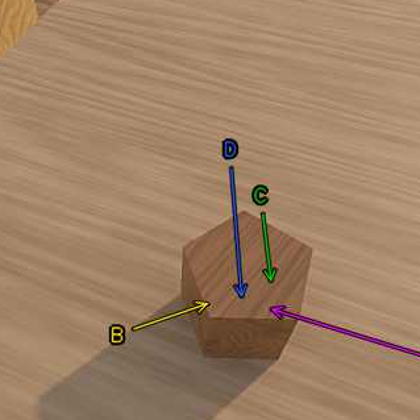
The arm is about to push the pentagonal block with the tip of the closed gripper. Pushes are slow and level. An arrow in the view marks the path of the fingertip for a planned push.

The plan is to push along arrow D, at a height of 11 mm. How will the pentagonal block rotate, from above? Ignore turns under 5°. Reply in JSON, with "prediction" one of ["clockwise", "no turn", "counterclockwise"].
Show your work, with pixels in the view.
The push goes from (231, 167) to (241, 296).
In the view, it goes mostly down.
The center of mass is at (242, 290). Projected to the push's height, it's at (240, 297).
The push's line passes through the center of mass.
Pushing down, through the center of mass, slides it with almost no turn.
Answer: {"prediction": "no turn"}
